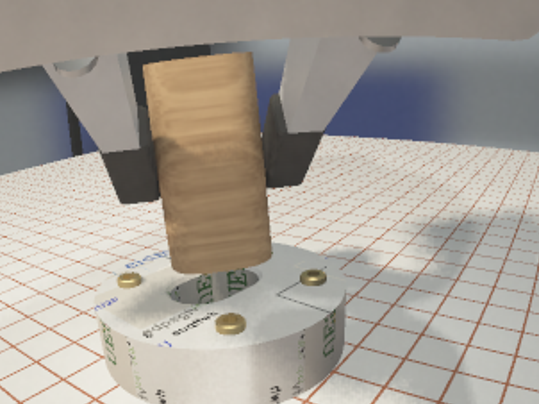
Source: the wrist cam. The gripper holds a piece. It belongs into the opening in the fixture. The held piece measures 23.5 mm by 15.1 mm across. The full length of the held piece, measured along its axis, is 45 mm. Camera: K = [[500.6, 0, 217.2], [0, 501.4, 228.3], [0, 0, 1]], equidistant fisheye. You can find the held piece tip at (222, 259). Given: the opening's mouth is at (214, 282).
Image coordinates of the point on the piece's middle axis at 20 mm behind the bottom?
(211, 174)

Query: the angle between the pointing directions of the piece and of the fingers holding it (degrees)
54.1

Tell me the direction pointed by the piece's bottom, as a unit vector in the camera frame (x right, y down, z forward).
[0.12, 0.95, 0.29]

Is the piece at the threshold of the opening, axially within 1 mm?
no

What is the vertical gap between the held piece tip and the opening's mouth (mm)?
7.1

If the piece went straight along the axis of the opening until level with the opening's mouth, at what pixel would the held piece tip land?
(224, 287)

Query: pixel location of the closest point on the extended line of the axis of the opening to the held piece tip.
(212, 254)

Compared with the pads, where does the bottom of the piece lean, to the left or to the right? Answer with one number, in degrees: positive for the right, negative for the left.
1.5

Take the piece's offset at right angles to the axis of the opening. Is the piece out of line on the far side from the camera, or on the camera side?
On the camera side, 3.4 mm.

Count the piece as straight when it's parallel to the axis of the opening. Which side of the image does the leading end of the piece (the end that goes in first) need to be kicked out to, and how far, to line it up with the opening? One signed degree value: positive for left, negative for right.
2.5°

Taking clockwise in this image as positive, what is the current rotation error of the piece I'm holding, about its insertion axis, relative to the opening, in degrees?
+38.4°

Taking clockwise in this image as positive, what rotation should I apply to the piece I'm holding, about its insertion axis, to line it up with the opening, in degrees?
-38.4°

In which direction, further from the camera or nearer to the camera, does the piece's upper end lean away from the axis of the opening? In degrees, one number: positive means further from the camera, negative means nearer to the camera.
0.7

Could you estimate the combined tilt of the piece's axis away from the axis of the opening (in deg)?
2.6

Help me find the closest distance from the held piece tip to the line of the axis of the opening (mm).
4.0
